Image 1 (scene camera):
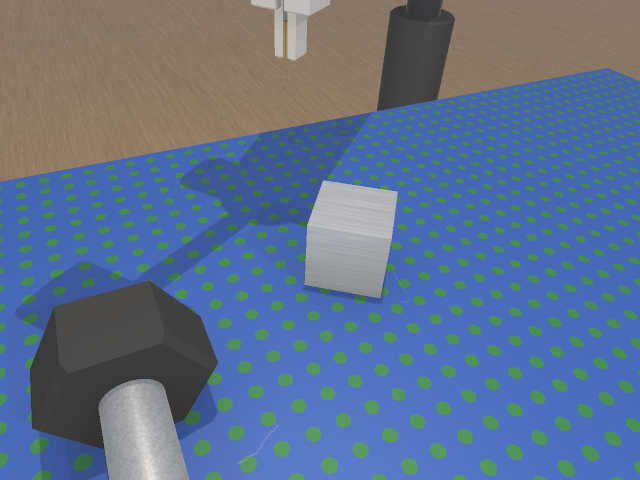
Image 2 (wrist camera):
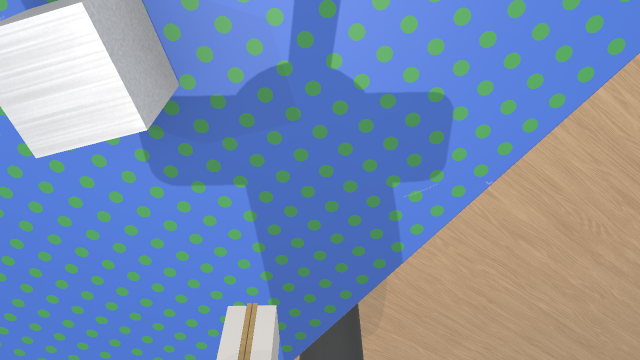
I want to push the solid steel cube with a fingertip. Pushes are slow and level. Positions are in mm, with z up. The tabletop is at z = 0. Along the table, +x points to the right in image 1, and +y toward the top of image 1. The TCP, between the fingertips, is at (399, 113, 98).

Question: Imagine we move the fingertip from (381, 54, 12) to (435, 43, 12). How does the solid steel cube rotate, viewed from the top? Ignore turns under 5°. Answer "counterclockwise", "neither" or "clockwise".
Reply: clockwise
